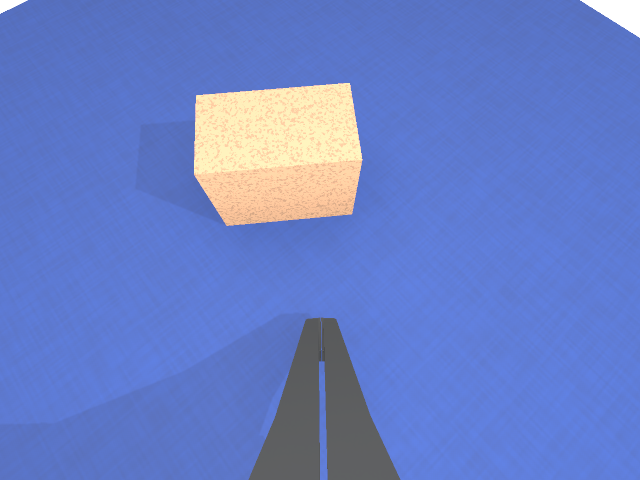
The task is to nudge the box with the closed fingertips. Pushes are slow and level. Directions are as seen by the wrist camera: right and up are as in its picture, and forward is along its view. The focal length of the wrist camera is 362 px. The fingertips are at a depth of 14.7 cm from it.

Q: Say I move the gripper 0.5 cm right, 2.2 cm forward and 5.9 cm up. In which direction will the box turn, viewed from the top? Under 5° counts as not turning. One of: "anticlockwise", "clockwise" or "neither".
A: anticlockwise

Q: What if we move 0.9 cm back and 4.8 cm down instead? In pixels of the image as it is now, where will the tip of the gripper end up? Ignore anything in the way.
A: (321, 452)
